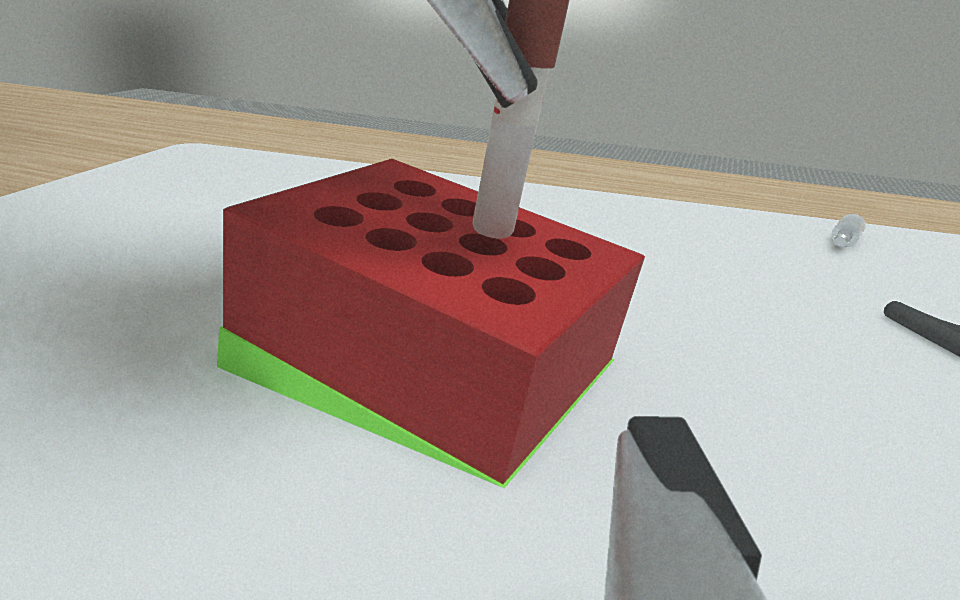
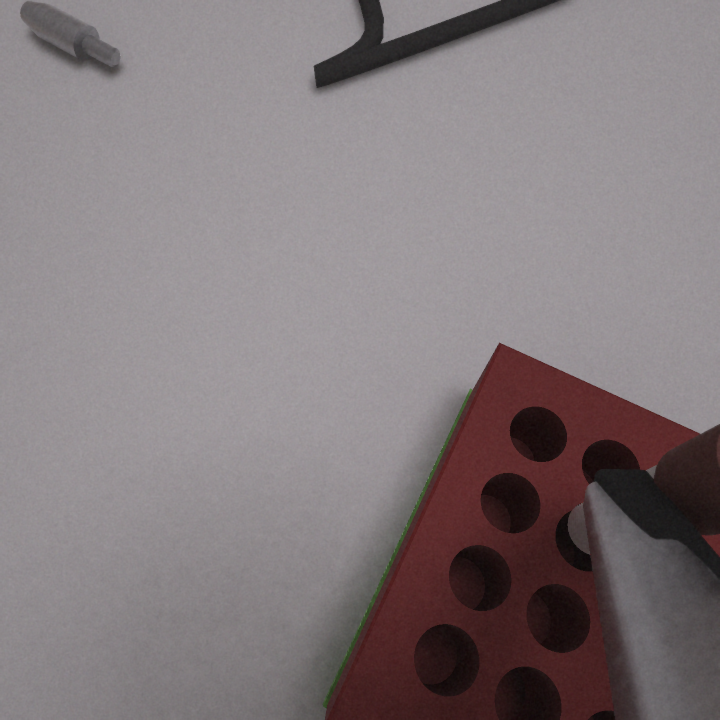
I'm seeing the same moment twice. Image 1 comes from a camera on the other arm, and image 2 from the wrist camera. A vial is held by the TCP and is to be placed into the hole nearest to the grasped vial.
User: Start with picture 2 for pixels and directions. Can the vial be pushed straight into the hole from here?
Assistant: Not yet. Shift the vial 1.4 mm down in the image. Then guide it straight in.
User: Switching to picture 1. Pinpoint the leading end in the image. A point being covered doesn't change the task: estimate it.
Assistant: (492, 230)
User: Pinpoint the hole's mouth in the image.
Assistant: (483, 244)
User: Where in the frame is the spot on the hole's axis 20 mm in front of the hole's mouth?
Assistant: (499, 162)
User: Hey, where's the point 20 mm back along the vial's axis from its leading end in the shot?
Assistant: (509, 146)
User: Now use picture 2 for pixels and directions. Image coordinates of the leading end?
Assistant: (592, 528)
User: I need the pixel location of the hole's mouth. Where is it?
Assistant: (585, 539)
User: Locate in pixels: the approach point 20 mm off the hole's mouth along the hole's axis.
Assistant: (630, 524)
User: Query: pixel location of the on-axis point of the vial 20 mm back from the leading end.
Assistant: (639, 511)
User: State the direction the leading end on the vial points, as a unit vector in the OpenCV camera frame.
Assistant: [-0.03, 0.38, 0.92]
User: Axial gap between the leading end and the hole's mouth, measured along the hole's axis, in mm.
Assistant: 4.0 mm
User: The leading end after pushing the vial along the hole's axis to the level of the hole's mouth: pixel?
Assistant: (584, 531)
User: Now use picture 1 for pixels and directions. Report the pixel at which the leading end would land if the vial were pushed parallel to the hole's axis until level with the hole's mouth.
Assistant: (489, 245)
